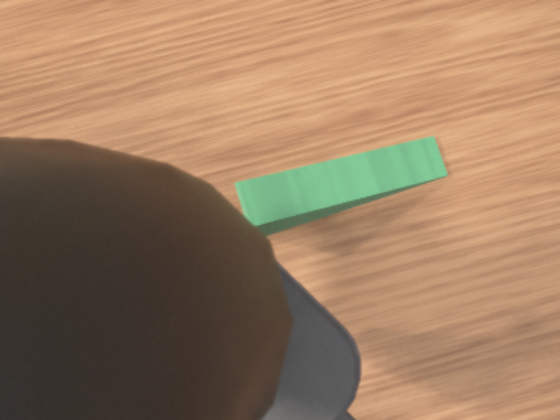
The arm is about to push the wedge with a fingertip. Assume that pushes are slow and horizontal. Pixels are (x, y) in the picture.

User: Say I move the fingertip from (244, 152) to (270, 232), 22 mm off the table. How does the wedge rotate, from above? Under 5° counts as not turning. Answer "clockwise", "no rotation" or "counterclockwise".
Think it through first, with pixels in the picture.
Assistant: In the picture, it goes mostly down.
The center of mass is at (319, 191).
The push's line passes left of the center of mass.
Pushing down, left of the center of mass, turns it counterclockwise.
Answer: counterclockwise
